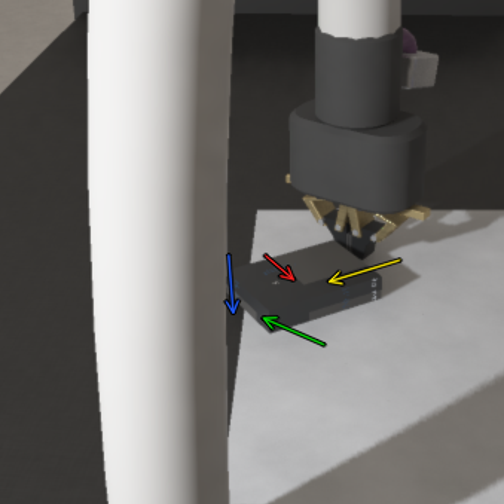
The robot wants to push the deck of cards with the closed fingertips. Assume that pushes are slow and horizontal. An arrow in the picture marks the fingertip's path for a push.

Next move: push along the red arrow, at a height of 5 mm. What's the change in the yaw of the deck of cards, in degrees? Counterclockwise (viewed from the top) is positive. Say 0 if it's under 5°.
0
